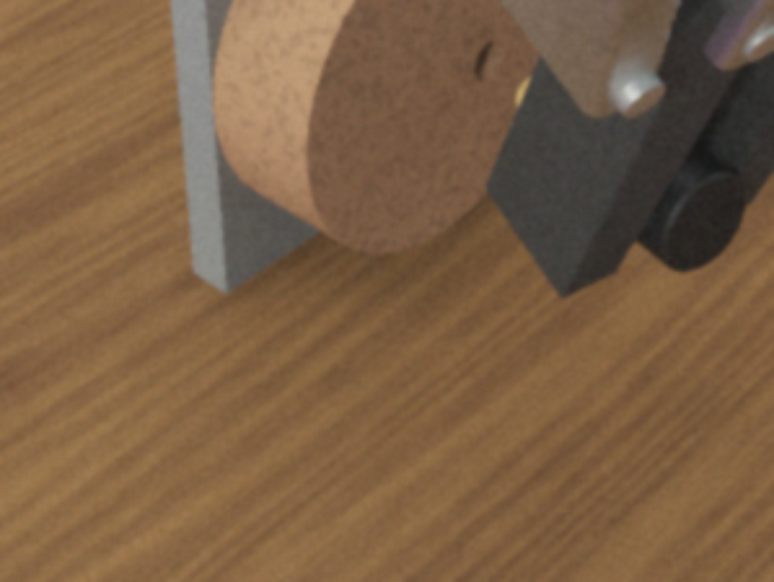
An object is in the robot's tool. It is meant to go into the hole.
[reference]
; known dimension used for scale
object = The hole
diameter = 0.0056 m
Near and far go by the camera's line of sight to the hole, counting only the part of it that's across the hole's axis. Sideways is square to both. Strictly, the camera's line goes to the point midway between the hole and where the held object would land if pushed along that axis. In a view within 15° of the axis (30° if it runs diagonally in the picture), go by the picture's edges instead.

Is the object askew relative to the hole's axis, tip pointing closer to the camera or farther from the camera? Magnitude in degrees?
9 deg farther
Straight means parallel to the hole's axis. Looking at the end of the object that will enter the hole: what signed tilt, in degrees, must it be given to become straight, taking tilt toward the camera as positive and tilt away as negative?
9°
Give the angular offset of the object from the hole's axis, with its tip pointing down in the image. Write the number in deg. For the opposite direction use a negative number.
-8
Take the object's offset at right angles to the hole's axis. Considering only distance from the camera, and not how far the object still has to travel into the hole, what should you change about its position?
Move it farther from the camera
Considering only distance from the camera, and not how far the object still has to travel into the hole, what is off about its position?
It is too close to the camera
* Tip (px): (532, 93)
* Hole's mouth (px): (488, 60)
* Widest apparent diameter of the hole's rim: 44 px
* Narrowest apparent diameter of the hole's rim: 24 px
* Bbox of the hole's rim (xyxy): [474, 40, 503, 81]
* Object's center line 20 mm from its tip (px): (639, 173)
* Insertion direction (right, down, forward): [-0.75, -0.32, 0.58]
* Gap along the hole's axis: 9 mm
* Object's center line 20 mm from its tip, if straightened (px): (663, 160)
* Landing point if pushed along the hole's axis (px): (478, 66)
